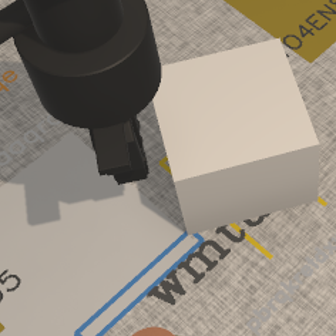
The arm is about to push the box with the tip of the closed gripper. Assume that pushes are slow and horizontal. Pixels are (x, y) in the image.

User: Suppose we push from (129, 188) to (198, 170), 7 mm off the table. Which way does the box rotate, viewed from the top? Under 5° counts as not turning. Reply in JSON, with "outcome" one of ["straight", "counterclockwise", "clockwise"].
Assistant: {"outcome": "straight"}
